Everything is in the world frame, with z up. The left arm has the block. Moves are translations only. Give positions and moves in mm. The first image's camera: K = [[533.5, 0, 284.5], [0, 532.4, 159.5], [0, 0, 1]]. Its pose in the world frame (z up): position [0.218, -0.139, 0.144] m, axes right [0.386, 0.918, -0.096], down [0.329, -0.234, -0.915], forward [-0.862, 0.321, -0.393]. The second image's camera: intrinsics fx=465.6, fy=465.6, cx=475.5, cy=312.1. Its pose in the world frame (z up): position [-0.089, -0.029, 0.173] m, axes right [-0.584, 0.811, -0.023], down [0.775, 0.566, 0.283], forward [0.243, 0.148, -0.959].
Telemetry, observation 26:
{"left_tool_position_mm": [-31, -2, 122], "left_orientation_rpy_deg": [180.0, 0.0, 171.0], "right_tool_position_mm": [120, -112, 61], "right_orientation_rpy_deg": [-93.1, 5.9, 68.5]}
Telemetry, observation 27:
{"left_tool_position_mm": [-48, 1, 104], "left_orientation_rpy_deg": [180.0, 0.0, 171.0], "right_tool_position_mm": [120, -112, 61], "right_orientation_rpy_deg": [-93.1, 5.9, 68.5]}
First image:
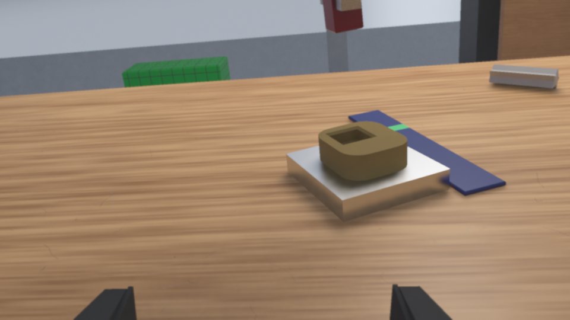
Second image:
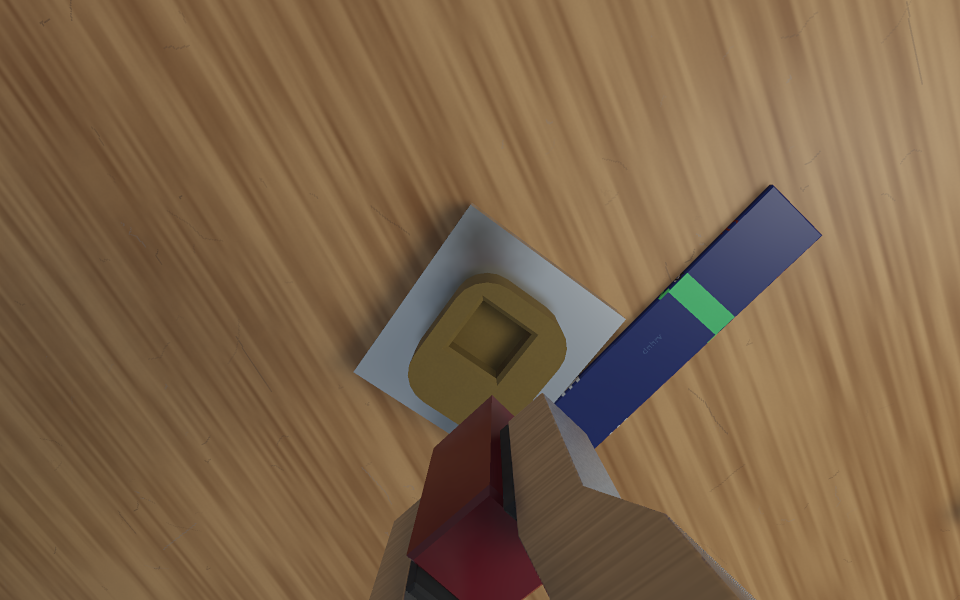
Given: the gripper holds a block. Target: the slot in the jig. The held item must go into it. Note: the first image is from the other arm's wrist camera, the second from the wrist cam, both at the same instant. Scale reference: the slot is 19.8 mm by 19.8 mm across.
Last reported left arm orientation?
[180.0, 0.0, 171.0]
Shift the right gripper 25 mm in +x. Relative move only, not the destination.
[25, 0, 0]
